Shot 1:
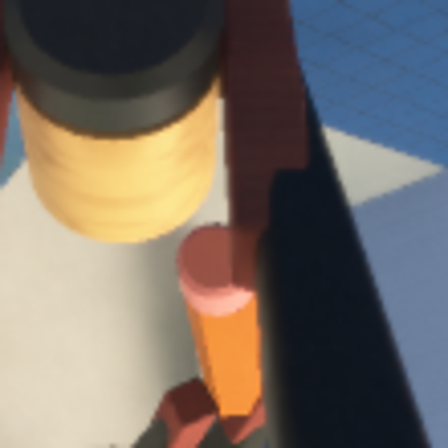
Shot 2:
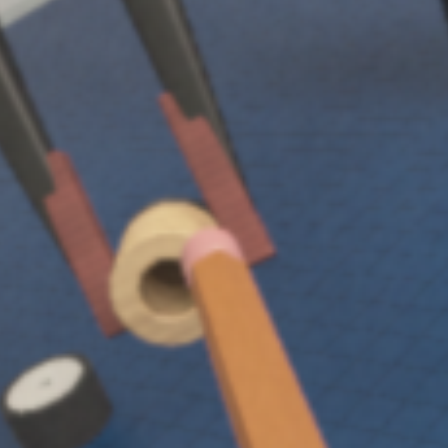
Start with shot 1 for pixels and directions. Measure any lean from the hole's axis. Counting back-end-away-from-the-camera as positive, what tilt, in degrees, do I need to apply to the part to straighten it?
-9 degrees
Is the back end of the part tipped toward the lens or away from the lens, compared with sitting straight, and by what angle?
Away from the lens, 9°
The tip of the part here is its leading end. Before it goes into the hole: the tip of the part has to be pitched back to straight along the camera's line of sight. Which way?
Away from the lens
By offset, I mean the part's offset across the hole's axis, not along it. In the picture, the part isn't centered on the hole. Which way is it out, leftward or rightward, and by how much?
Rightward, 11.8 mm
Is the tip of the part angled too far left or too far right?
Too far left
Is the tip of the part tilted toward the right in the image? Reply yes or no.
no
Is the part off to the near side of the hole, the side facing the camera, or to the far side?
near
